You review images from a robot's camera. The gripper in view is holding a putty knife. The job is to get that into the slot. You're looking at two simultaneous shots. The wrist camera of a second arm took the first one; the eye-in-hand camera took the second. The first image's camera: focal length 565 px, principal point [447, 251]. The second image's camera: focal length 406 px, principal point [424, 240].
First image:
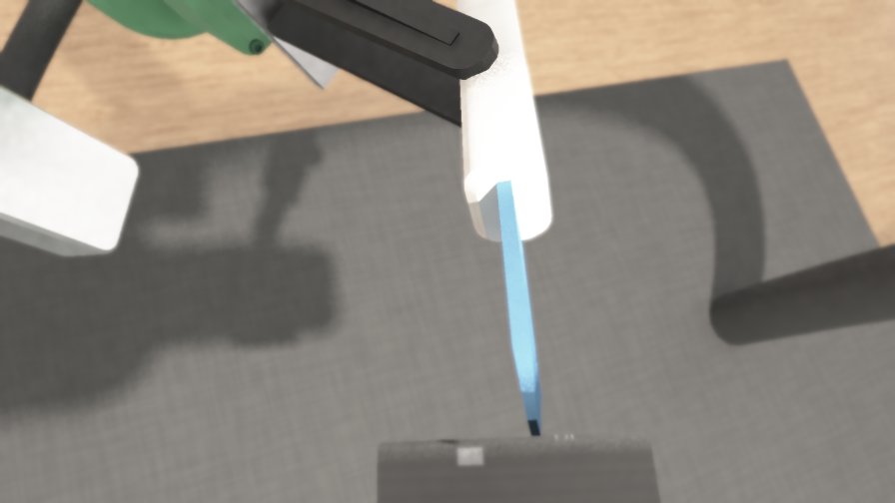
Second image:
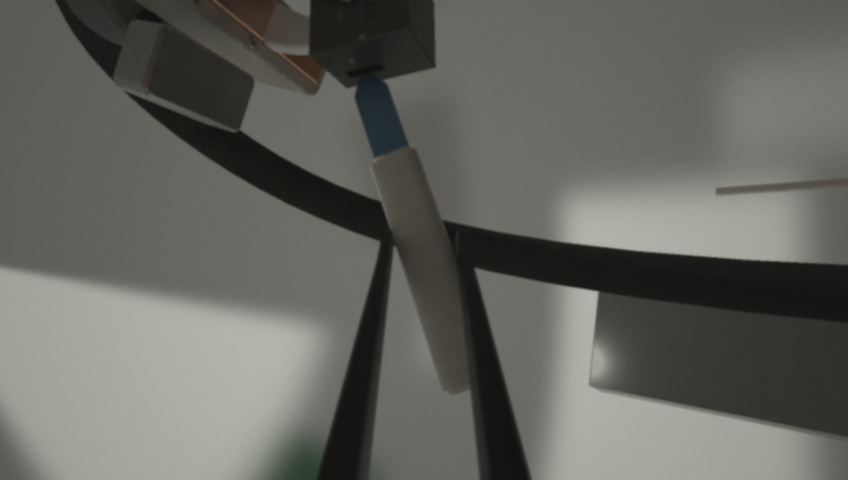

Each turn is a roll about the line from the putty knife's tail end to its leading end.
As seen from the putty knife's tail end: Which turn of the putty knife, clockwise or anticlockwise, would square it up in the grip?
clockwise
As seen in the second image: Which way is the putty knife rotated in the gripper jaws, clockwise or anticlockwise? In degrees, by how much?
11° anticlockwise
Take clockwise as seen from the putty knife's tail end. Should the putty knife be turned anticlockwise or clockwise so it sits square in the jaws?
clockwise
